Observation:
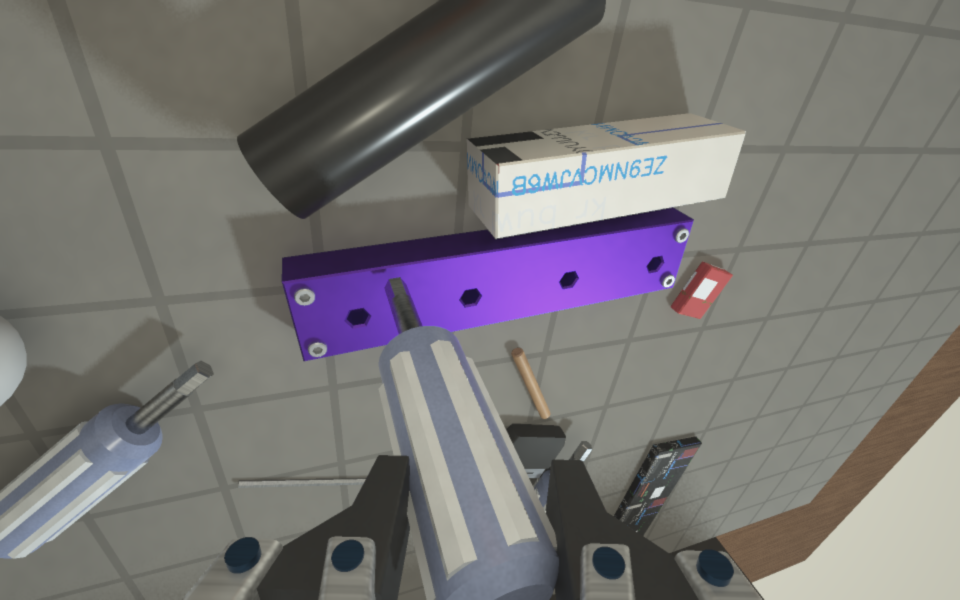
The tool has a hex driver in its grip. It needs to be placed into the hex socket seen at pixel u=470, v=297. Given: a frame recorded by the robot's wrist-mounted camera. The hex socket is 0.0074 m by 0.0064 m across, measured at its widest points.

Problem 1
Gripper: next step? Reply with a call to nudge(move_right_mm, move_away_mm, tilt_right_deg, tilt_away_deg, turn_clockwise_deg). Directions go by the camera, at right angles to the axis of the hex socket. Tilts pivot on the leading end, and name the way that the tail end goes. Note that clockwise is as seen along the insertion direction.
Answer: nudge(21.0, 21.8, 0, -2, 0)
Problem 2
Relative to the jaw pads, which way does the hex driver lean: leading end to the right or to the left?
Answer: left
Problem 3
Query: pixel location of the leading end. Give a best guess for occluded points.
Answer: (395, 285)
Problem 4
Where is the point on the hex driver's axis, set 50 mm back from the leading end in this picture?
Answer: (436, 402)
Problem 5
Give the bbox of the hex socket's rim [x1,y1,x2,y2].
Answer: [461, 289, 479, 305]
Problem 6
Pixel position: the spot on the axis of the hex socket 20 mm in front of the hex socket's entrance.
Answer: (490, 331)
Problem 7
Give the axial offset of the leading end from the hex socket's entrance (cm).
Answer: 0.51 cm
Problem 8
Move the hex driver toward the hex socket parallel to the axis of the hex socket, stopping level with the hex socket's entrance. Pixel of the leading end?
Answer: (392, 277)
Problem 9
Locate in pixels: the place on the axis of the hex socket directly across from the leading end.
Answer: (475, 305)
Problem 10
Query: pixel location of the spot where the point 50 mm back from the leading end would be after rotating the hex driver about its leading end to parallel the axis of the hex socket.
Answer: (434, 397)
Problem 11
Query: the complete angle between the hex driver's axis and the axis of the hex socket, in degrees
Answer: 2.3°
